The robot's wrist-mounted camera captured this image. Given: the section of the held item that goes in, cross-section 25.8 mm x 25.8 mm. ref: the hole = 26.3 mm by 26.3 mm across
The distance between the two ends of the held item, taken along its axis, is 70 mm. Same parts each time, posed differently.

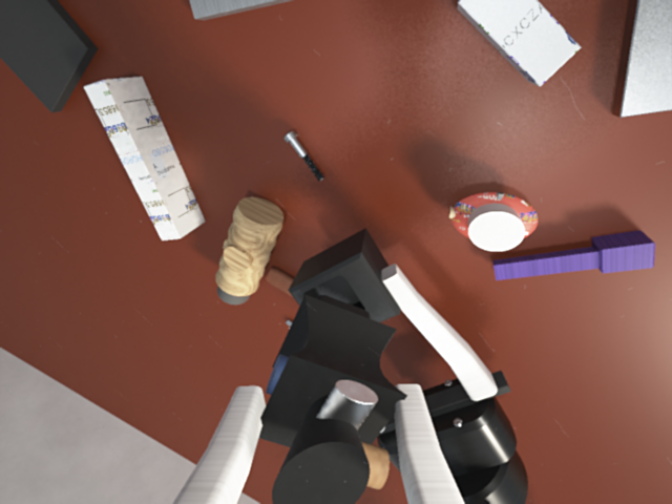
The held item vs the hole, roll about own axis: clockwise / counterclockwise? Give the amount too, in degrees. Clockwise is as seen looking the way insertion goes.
Counterclockwise, 35°
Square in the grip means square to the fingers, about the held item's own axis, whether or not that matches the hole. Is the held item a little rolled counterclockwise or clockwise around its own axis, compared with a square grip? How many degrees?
Clockwise, 26°
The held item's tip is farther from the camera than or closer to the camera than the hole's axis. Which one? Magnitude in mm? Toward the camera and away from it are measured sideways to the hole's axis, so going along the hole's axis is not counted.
Closer, 7.0 mm
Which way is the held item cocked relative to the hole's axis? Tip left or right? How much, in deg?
Left, 6°
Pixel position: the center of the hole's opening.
(334, 303)

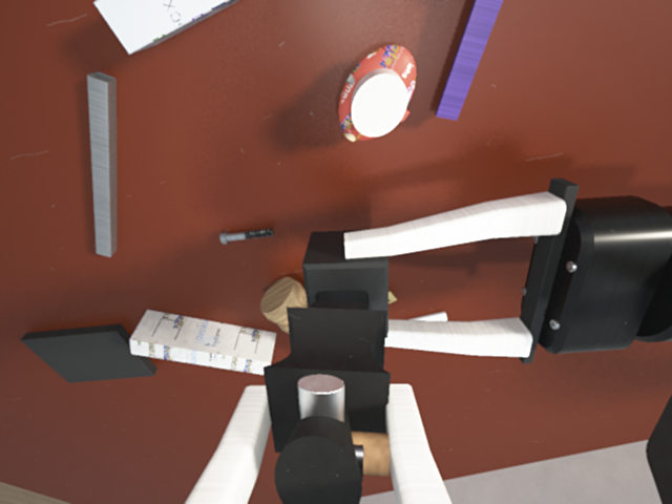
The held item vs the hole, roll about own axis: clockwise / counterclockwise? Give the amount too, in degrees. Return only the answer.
Clockwise, 2°
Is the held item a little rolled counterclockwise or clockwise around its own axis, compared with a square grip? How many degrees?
Clockwise, 2°
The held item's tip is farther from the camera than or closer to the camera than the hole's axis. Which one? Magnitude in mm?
Closer, 5.3 mm
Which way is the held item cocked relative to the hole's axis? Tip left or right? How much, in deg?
Right, 3°
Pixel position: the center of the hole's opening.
(342, 312)

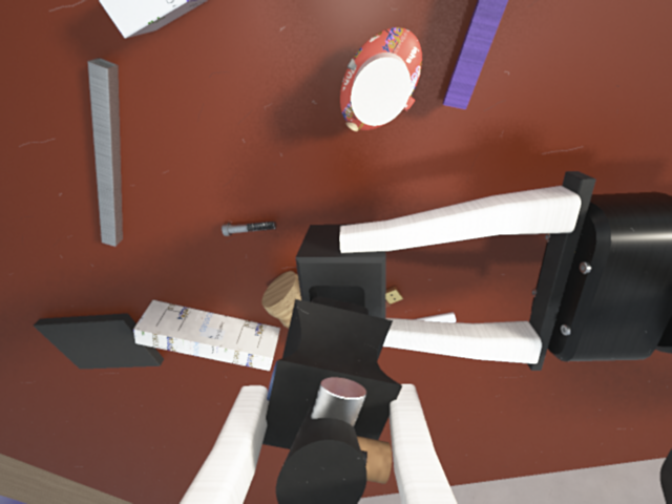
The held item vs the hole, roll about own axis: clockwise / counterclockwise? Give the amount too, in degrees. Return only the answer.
Clockwise, 17°
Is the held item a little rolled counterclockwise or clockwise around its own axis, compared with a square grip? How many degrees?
Clockwise, 17°
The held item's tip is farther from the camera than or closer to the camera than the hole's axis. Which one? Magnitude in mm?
Farther, 0.1 mm
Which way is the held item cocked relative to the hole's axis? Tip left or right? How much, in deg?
Left, 3°
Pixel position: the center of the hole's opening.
(337, 308)

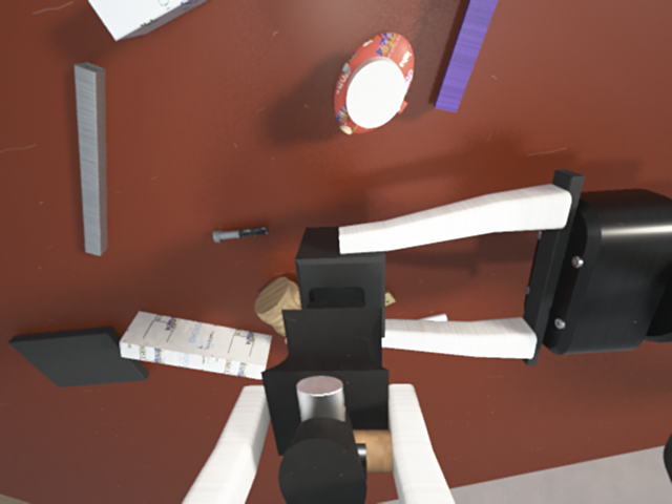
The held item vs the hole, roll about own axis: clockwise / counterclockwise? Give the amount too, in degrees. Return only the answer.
0°
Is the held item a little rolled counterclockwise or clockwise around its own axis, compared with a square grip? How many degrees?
0°
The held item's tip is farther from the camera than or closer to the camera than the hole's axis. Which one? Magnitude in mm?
0.0 mm
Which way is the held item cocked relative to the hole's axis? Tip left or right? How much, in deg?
0°
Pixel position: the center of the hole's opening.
(337, 310)

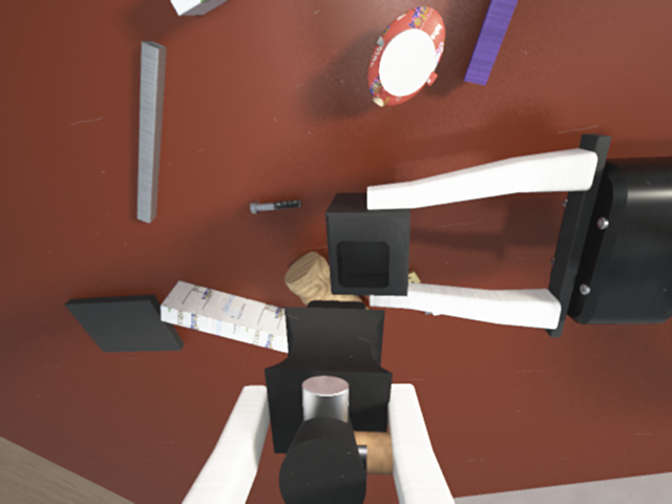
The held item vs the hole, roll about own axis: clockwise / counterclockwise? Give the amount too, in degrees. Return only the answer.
Clockwise, 4°
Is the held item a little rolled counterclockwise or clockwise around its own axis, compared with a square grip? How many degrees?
Clockwise, 4°
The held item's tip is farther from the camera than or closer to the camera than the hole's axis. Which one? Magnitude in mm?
Farther, 17.2 mm
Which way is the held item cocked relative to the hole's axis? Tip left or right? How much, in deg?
Left, 6°
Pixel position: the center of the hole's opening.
(363, 265)

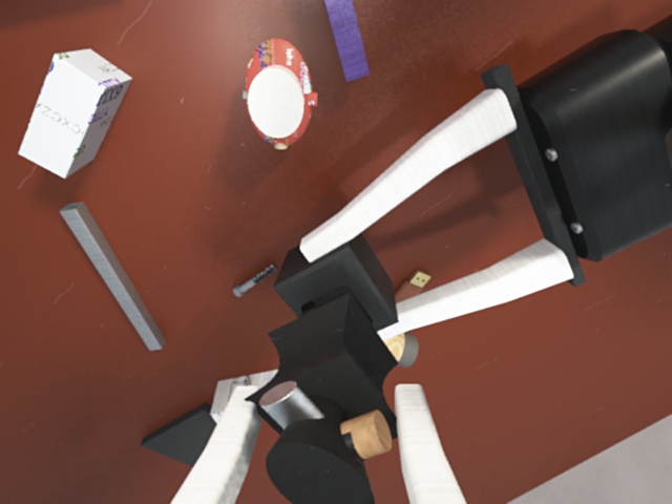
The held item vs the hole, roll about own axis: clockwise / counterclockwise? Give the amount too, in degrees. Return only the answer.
0°
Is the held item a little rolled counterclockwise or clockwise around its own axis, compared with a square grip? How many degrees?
Counterclockwise, 28°
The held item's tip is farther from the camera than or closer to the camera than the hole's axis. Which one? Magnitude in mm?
0.0 mm
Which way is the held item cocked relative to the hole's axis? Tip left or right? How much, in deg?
0°
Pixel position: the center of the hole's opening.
(336, 315)

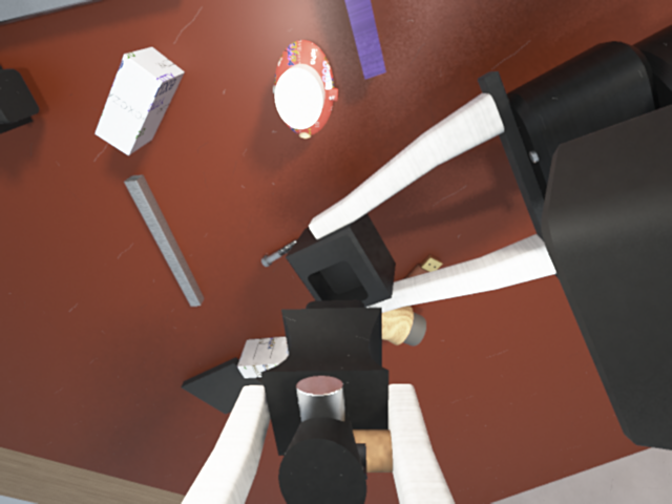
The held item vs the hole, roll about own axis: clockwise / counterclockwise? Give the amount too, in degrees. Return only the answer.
Clockwise, 27°
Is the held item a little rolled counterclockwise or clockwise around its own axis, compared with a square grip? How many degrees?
0°
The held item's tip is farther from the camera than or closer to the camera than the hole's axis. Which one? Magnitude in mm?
Closer, 4.3 mm
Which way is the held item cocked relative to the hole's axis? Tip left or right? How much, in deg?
Left, 8°
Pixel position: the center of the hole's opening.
(337, 287)

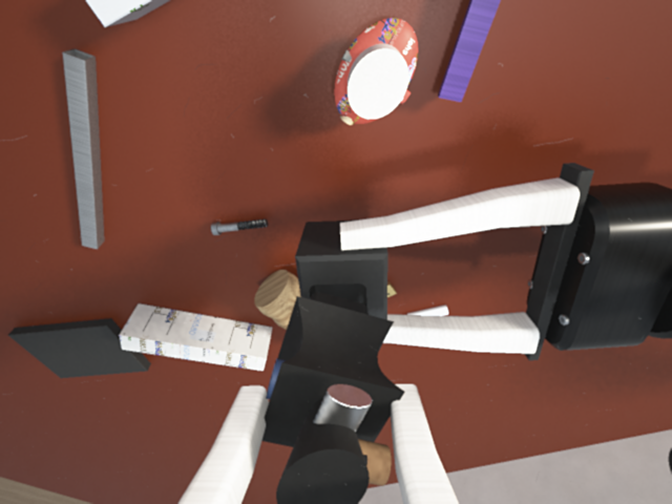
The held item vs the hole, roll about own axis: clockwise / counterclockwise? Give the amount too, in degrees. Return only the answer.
Clockwise, 21°
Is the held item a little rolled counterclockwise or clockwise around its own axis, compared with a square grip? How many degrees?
Clockwise, 21°
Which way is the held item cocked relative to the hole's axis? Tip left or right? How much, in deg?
Left, 1°
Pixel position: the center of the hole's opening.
(339, 307)
